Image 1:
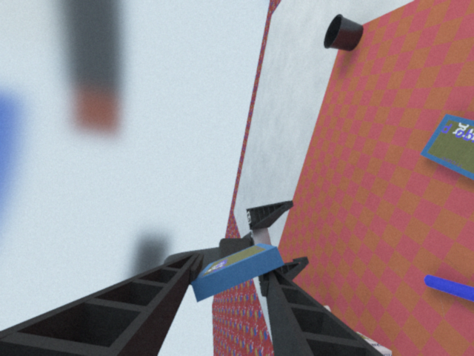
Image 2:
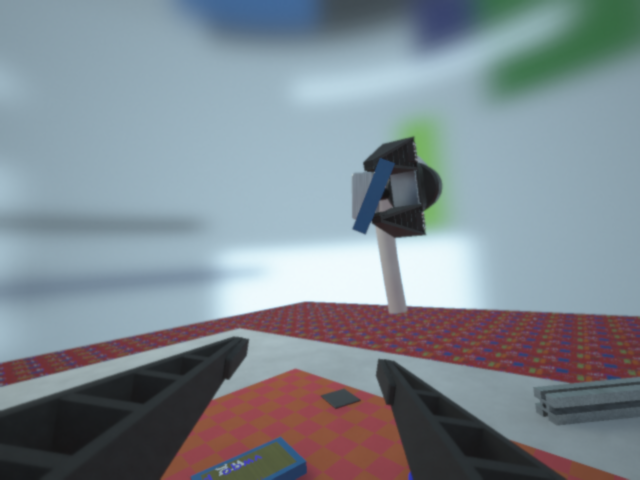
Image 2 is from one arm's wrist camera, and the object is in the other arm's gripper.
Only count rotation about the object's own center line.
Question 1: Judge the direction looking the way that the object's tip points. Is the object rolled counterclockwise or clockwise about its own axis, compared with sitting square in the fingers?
Counterclockwise
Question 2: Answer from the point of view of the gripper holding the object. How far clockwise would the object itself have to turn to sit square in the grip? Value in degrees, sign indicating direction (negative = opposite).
30
